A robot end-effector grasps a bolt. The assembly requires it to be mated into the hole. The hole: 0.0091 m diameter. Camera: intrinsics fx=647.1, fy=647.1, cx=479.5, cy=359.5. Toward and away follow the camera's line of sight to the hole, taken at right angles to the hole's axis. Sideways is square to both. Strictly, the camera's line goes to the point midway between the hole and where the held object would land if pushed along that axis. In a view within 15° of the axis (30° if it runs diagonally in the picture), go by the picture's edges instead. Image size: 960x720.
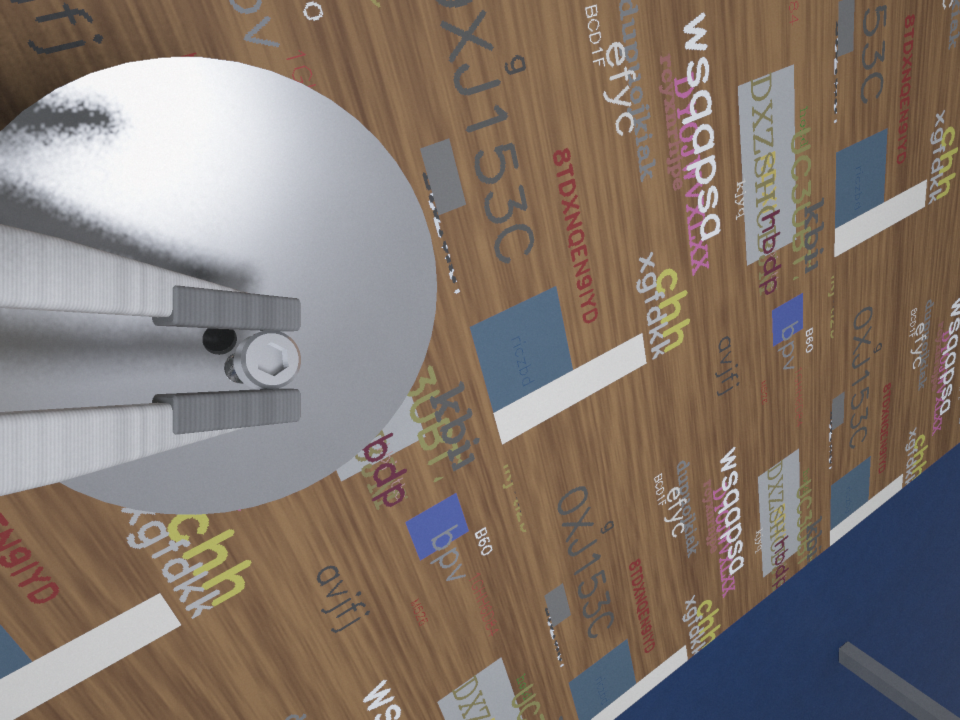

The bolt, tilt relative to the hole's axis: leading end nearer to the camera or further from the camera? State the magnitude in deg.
18.2° further
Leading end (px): (240, 367)
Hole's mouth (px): (219, 339)
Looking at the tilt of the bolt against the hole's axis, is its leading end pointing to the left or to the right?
Left
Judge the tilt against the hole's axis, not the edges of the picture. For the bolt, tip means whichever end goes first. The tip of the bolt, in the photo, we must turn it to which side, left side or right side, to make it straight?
right
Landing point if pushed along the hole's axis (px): (222, 338)
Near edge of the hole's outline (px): (211, 325)
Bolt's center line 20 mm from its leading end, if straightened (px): (257, 396)
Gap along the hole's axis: 26.3 mm
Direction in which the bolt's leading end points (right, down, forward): [-0.53, 0.07, 0.84]
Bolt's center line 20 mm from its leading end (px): (260, 362)
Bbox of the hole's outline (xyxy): [202, 323, 236, 354]
